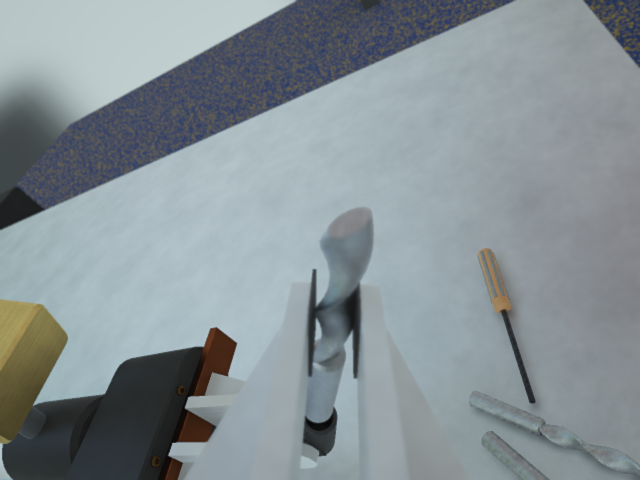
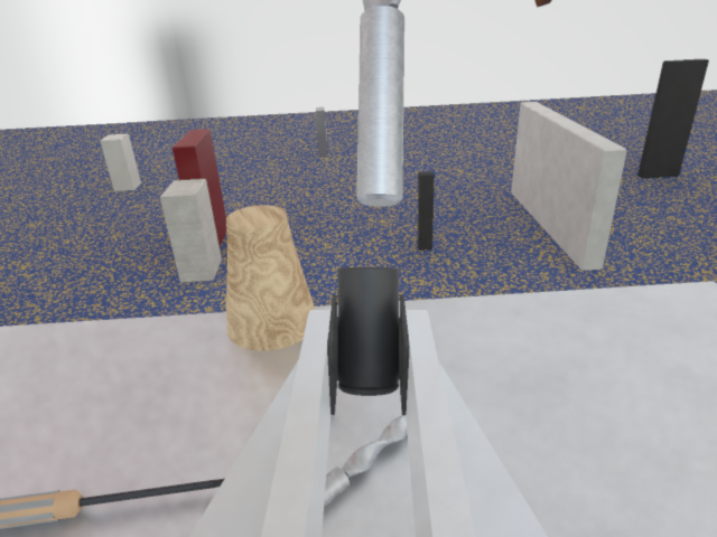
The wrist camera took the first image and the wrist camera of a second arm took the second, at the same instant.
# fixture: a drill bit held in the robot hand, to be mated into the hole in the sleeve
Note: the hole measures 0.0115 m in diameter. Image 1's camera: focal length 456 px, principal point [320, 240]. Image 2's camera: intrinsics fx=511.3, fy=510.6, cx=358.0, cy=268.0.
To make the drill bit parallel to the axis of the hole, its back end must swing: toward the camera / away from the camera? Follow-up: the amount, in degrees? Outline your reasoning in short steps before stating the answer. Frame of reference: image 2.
Leading end at [379, 202]
30 mm back along its center line: [381, 81]
If it were straight, that would be at [379, 79]
The difference has a component of 2.7 px away from the camera
At about 1.55 px/mm, that's 2.7 / 1.55 = 1.7 mm
Its back end leans asin(1.7 / 30) = 3° that way, so its leading end points toward the camera
Final answer: 3° toward

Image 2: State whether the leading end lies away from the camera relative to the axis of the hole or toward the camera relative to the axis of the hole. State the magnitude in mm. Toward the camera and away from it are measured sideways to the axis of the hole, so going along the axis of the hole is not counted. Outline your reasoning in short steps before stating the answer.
Image 2: leading end at [379, 202], hole at [368, 267]
Image 1: leading end at [317, 408], hole at [319, 416]
Let g be the gap along the axis, d the offset away from image 2's camera, and s the offset to the right in image 2
s ≈ 2.7 mm
In image 2 it looks 15.6 mm out along the axis: 1.0 g - 0.01 d = 15.6
In image 1 it looks -0.5 mm across the axis (right is positive): 0.99 d - 0.14 s = -0.5
Solving: g = 15.6 mm, d = -0.1 mm
Final answer: 0.1 mm toward

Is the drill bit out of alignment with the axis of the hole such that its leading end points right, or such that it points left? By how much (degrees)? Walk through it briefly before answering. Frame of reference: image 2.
Leading end at [379, 202]
30 mm back along its center line: [381, 81]
If it were straight, that would be at [379, 79]
The difference has a component of 2.1 px right
At about 4.12 px/mm, that's 2.1 / 4.12 = 0.5 mm
Its back end leans asin(0.5 / 30) = 1° that way, so its leading end points left
Final answer: 1° left

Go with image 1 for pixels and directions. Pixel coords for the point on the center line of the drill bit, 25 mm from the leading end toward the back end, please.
[322, 382]

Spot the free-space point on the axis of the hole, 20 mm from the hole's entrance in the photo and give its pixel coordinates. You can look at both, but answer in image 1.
[319, 396]

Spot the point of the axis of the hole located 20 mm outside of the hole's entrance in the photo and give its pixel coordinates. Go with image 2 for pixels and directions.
[368, 184]

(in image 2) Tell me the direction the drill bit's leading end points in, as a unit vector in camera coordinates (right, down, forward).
[-0.02, 1.00, -0.07]

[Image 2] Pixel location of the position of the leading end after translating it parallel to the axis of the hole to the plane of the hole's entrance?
[379, 267]

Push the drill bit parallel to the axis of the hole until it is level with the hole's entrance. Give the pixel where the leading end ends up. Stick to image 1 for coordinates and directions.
[317, 423]

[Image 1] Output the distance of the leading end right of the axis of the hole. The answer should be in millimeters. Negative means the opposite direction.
-0.6

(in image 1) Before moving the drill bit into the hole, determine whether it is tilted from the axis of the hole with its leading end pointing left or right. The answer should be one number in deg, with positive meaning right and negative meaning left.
-3

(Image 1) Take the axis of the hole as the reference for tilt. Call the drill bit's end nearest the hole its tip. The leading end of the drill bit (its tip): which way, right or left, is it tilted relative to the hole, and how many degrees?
Left, 3°
